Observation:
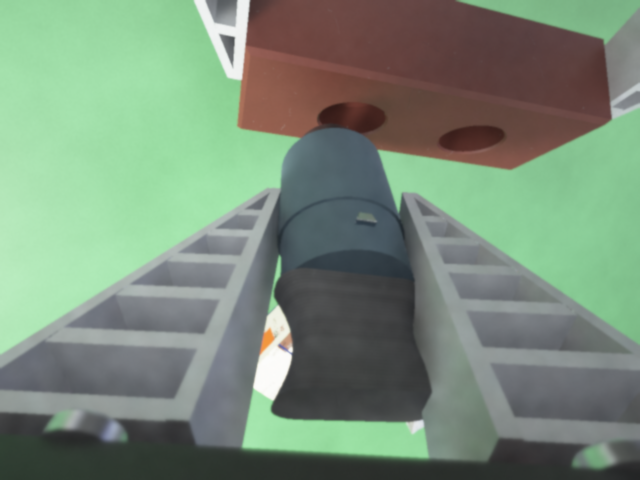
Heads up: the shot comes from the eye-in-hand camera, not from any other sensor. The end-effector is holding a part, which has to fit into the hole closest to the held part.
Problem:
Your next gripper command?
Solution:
Swing the part's rear end 7° left and 32° away from the camera, pivoting on its tip. Move the part 5.7 mm right and 1.3 mm away from the camera. Then push it straight in.
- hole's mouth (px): [352, 120]
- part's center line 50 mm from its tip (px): [351, 324]
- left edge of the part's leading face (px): [297, 152]
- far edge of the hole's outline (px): [350, 135]
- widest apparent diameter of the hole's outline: 67 px
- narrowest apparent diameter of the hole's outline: 32 px
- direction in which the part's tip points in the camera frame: [-0.06, -0.73, 0.68]
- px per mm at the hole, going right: 3.9
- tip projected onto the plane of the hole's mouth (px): [330, 118]
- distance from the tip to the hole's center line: 5.8 mm
